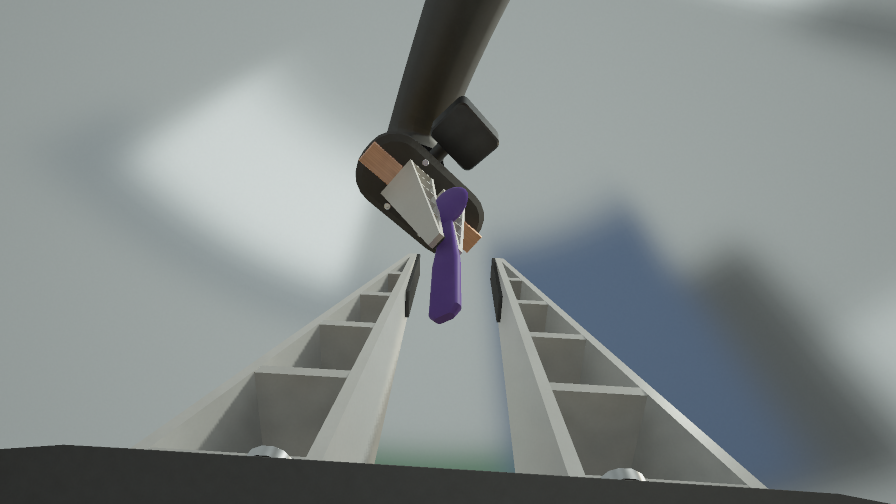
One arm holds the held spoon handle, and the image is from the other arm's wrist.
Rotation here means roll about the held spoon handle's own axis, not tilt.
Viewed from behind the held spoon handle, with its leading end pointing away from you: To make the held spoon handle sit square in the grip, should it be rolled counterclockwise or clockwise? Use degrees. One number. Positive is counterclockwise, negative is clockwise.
-15
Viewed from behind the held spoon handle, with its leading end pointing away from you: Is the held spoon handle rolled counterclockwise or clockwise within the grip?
Counterclockwise
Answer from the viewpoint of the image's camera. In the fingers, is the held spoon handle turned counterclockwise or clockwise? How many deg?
Clockwise, 15°
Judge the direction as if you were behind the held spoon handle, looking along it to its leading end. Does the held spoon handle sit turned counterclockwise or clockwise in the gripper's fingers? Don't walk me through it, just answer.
Counterclockwise
